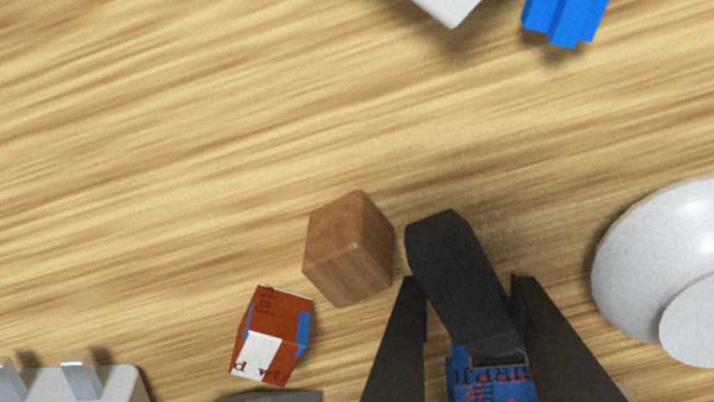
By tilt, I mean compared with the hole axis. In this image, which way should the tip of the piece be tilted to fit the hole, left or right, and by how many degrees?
Left, 21.2 degrees
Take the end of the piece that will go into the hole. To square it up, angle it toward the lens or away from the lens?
Away from the lens
